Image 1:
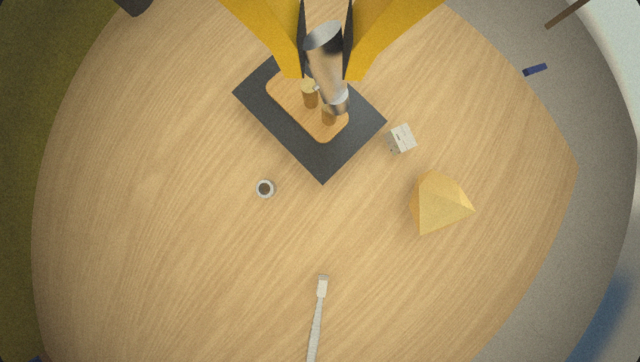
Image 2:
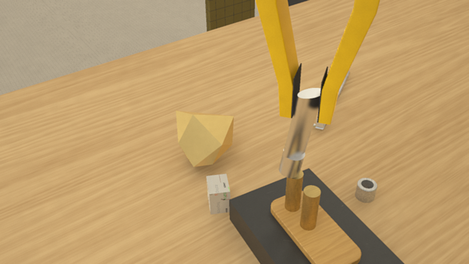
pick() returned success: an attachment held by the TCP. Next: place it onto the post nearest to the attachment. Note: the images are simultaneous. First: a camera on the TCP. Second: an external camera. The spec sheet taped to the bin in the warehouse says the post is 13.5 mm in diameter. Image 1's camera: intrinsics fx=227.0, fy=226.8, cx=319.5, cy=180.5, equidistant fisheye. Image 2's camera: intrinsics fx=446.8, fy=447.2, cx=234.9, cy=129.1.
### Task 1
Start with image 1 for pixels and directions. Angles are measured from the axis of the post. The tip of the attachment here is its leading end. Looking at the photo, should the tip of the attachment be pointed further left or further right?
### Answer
It should be pointed further left.
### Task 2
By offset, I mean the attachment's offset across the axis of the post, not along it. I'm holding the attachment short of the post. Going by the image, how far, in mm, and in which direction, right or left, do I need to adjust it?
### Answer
5.4 mm, left
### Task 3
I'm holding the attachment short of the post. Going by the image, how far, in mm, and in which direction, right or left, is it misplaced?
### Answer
5.4 mm, right
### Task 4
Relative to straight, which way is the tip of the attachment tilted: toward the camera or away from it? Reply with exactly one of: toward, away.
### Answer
toward
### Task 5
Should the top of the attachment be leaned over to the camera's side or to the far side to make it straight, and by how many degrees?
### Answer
To the camera's side, 2 degrees.
